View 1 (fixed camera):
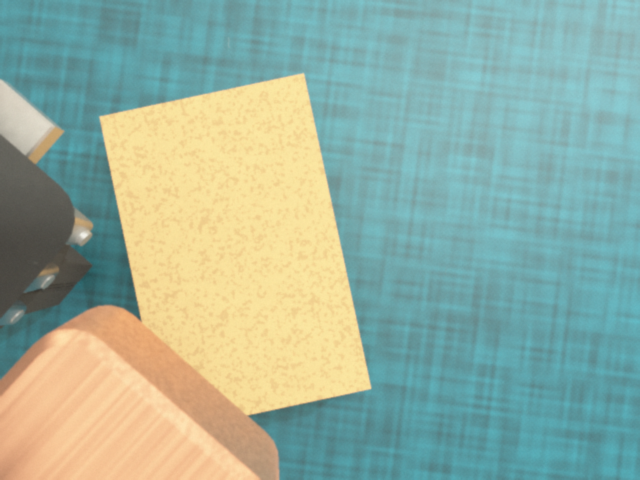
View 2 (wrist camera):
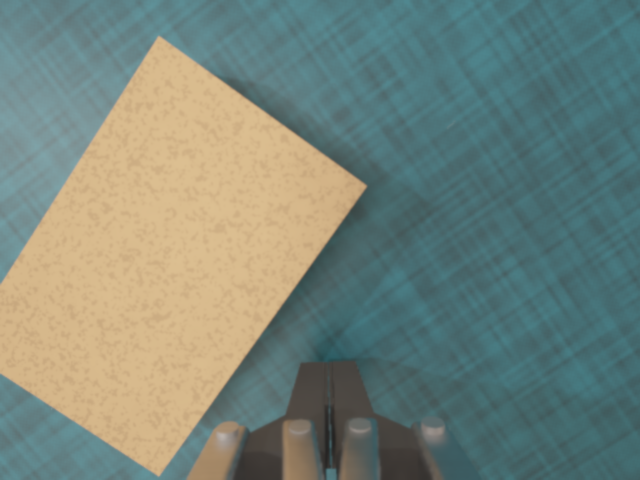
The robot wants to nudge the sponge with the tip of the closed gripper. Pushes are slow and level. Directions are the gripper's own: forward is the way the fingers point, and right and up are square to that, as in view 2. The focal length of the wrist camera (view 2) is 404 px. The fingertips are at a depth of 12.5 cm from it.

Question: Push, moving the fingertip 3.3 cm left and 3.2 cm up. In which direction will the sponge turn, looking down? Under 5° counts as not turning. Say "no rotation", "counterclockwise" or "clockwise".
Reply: no rotation
